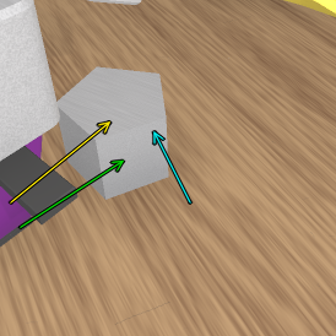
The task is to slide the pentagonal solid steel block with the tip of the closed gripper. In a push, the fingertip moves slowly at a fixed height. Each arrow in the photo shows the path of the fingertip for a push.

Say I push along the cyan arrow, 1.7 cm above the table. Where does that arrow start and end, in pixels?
From [190, 202] to [154, 132]

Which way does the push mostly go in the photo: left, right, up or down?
up

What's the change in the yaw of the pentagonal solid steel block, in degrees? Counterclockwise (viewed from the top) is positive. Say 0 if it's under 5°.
34
